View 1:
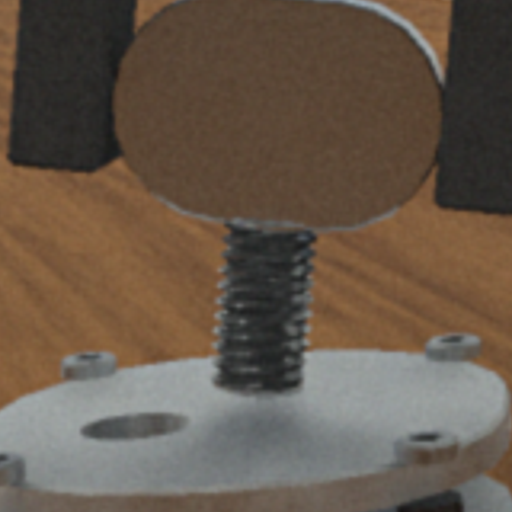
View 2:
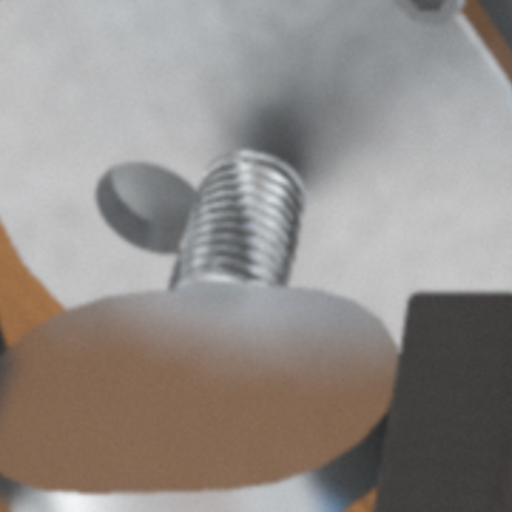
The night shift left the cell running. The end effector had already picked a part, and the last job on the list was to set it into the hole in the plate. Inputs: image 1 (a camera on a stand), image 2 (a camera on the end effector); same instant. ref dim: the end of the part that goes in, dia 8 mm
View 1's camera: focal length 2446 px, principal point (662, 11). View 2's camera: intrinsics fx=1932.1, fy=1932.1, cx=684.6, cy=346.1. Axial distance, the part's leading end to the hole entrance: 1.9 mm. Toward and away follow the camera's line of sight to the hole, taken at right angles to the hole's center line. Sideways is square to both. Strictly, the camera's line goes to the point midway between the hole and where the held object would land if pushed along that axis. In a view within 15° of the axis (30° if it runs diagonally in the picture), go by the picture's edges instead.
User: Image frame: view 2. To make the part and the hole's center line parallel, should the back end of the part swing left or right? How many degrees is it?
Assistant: Left, 7 degrees
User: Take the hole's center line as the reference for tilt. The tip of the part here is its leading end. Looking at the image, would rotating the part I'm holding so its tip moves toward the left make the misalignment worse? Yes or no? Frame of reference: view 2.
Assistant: Yes
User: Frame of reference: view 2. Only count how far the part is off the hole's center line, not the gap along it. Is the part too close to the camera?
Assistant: Yes.
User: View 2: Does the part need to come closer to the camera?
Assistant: No.
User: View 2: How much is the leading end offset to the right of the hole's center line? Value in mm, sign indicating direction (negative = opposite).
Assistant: 6
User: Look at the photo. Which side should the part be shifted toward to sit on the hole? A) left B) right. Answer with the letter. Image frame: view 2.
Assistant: A
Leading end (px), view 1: (257, 386)
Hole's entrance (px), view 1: (135, 426)
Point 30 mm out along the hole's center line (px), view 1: (112, 59)
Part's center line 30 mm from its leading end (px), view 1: (288, 27)
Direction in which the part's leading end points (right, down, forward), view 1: [-0.10, 0.99, 0.08]
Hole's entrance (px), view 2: (152, 209)
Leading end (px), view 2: (255, 191)
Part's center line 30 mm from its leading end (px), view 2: (174, 486)
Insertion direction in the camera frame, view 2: [0.14, -0.66, 0.74]
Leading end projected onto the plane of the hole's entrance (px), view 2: (262, 176)
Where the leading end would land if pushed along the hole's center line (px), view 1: (258, 409)
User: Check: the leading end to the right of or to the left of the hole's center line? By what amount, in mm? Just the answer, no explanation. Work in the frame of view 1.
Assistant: Right, 10 mm
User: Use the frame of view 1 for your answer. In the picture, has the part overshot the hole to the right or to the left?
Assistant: It has overshot to the right.
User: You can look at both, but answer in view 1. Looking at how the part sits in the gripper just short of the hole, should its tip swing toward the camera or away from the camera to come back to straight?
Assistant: Its tip should swing 2° toward the camera.
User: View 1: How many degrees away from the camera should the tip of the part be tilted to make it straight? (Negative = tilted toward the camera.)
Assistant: -2°
